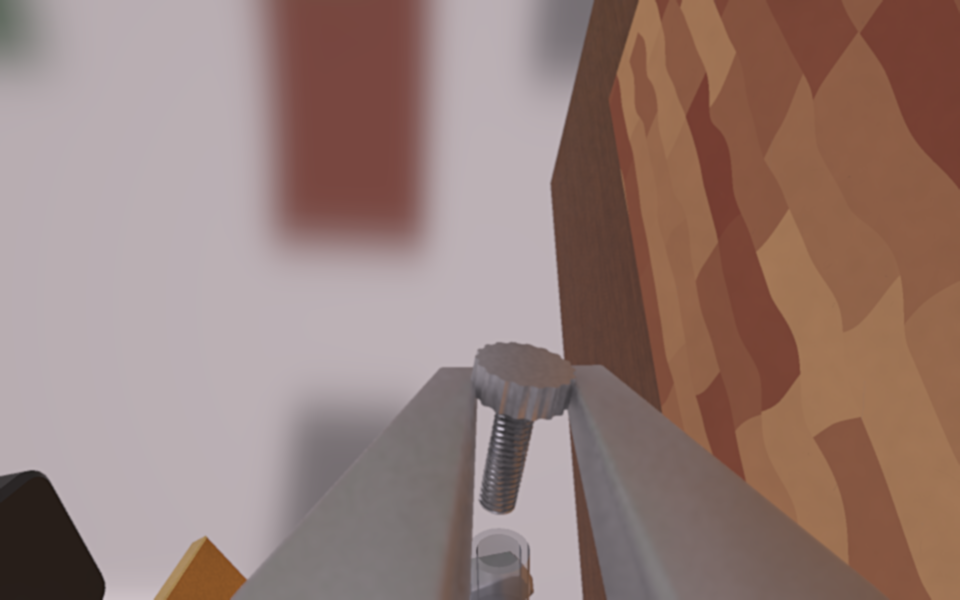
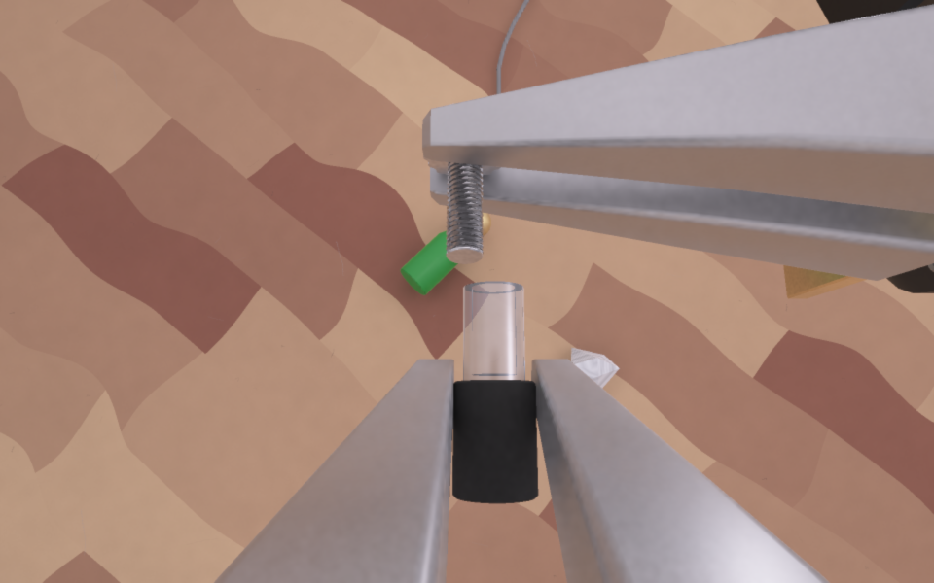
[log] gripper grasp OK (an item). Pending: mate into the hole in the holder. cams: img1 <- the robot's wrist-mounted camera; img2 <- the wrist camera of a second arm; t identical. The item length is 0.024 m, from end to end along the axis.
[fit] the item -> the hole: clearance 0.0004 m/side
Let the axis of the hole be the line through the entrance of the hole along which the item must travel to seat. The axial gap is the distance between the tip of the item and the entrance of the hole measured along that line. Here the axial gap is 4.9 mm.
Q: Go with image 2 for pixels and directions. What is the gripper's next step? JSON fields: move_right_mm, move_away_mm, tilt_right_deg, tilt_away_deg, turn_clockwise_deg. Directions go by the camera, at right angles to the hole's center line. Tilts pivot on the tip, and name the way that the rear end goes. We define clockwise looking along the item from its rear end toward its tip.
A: {"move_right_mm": 4.5, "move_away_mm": 0.3, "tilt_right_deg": 0, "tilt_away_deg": -10, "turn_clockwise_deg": 0}
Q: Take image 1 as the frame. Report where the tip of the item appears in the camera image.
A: [496, 502]
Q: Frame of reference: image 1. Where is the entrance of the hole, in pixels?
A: [498, 550]
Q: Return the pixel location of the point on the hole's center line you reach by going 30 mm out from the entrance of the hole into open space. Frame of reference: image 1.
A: [495, 368]
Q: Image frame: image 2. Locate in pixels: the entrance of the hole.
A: [493, 287]
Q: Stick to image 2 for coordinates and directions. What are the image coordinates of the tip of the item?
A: [464, 256]
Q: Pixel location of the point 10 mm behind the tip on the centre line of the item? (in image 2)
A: [464, 201]
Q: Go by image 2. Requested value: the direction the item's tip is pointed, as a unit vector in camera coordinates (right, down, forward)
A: [0.00, 0.93, -0.37]
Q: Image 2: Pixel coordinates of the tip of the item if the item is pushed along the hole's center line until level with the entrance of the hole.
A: [464, 287]
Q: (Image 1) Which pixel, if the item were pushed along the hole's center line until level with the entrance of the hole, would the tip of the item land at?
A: [497, 528]
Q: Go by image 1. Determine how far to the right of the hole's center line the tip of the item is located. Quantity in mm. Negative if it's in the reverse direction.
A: 0
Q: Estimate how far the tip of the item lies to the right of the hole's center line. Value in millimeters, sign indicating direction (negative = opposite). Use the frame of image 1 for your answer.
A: 0
